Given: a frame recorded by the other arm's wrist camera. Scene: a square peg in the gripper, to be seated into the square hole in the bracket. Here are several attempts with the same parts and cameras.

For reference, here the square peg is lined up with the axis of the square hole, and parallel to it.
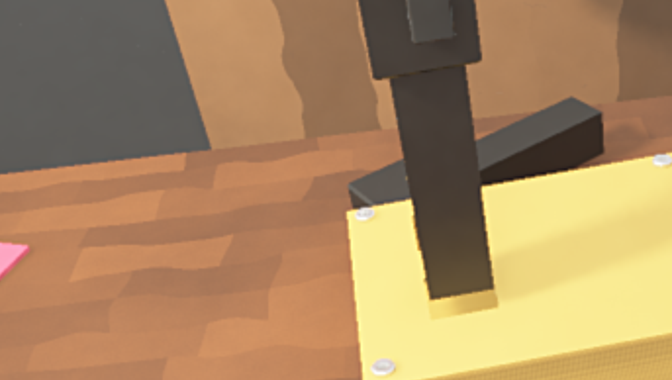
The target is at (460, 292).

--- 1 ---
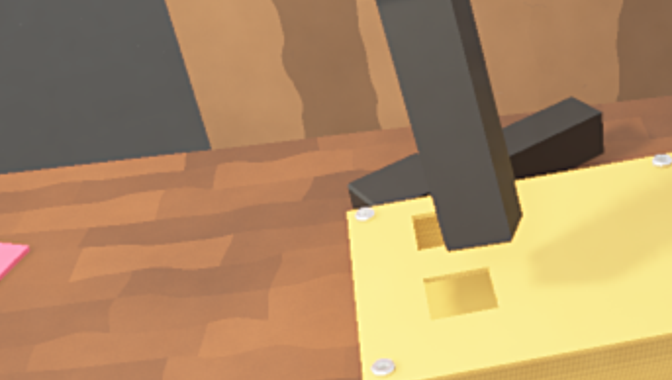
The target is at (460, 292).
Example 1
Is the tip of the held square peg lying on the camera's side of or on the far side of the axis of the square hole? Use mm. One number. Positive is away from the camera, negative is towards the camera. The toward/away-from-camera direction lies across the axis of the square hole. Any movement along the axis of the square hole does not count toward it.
-3
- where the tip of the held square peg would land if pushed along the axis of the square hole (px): (493, 293)

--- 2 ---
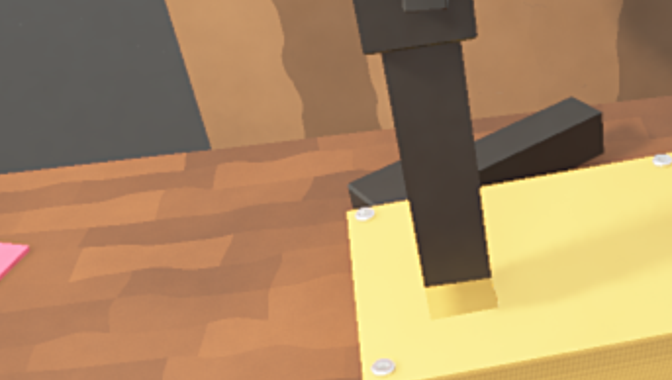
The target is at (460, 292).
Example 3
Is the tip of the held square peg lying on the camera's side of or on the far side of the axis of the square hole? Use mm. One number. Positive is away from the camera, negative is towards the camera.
-6
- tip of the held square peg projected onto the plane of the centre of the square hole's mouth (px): (462, 306)

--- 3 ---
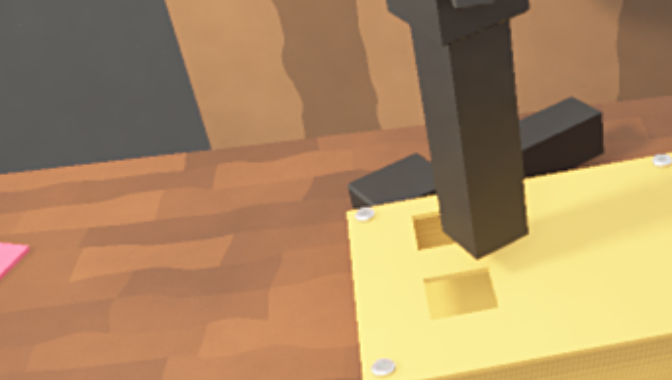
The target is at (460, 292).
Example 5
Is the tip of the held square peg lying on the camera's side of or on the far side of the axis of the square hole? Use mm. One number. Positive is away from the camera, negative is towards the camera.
14
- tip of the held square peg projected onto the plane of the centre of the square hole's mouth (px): (488, 257)
